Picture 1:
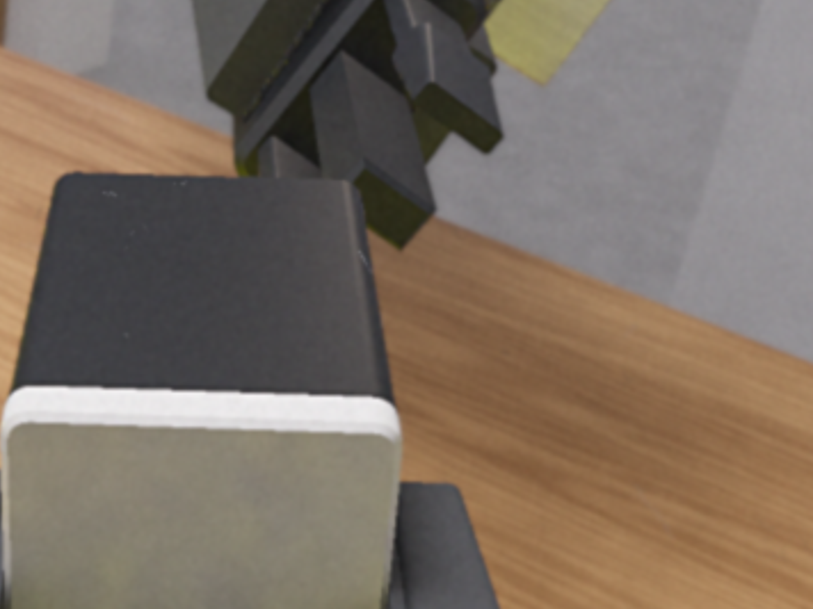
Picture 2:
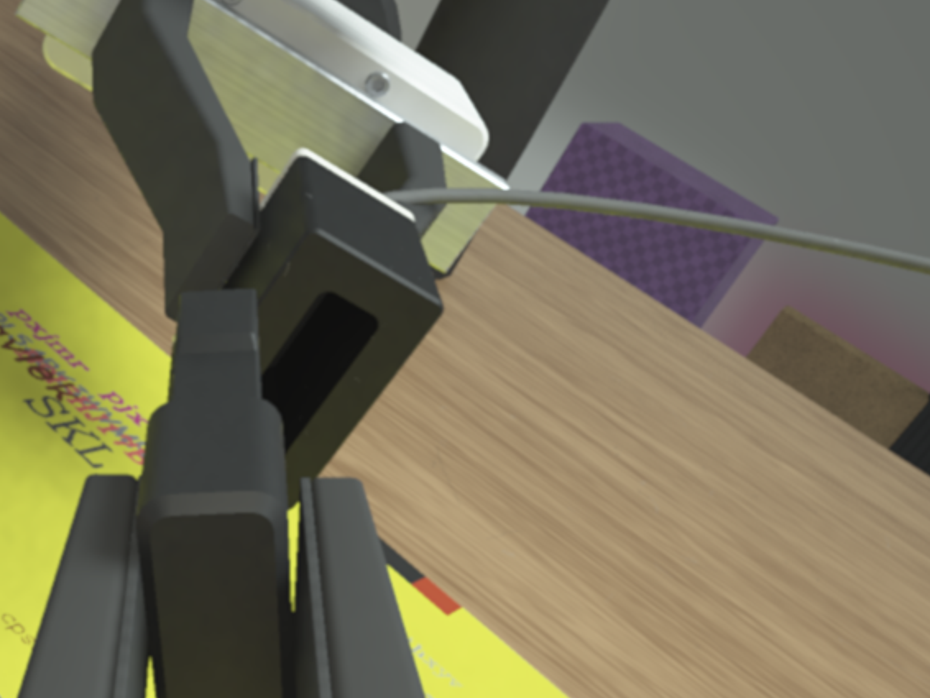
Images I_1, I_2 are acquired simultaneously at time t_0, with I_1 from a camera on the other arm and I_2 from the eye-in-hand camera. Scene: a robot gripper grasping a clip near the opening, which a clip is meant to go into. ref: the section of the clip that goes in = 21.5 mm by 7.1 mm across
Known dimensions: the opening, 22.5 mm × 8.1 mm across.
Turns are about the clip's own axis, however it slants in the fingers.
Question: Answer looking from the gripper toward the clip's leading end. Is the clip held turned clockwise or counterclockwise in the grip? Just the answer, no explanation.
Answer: counterclockwise

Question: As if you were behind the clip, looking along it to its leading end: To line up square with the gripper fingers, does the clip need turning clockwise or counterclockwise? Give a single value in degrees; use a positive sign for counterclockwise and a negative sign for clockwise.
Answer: -4

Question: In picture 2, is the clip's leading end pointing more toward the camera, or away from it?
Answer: away
